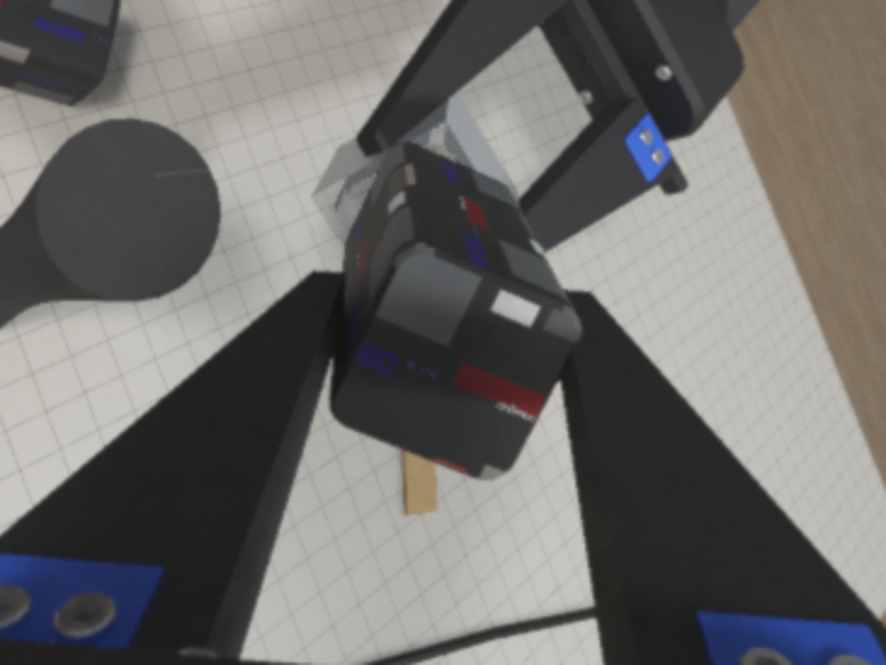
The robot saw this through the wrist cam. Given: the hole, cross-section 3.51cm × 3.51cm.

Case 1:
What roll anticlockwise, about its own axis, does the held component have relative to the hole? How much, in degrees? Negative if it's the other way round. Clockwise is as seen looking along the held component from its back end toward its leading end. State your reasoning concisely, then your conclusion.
Across its leading end, its midline runs from [370, 196] to [486, 247]
Matched to the hole, that would run from [395, 169] to [461, 273]
So it's rolled about 34° anticlockwise
Final answer: 34

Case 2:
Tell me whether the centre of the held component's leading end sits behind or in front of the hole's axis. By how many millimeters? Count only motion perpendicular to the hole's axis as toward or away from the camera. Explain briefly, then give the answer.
Leading end at [428, 222], hole at [418, 224]
Gap along the axis ≈ 11.1 mm
Pushed straight in, it lands at [431, 207]
Its miss has a component of 19.8 px toward the viewer
Scale that way ≈ 3.64 px/mm
Offset = 19.8 / 3.64 = 5.4 mm
Final answer: in front, 5.4 mm

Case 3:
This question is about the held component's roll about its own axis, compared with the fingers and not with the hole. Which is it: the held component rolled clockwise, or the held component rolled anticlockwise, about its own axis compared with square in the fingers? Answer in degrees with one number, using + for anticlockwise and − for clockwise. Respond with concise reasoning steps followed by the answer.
Across its leading end, its midline runs from [370, 196] to [486, 247]
Square in the fingers, that would run from [364, 219] to [492, 224]
So it's rolled about 22° clockwise
Final answer: -22

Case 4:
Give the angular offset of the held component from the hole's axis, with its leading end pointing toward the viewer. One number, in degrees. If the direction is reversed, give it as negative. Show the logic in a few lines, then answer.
If it were straight, the held component would be seen about 21° from end-on
It's seen about 18° from end-on
Its back end leans 21 - 18 = 3° toward the viewer, so its leading end points away from the viewer
Final answer: -3

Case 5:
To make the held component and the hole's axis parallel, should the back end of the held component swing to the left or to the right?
left

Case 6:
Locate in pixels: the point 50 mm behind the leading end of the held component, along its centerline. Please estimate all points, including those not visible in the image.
[443, 300]

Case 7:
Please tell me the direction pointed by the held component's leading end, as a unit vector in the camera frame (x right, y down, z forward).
[-0.08, -0.18, 0.98]

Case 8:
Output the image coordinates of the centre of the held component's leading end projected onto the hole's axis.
[415, 240]

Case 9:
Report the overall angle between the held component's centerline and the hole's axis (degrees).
7°
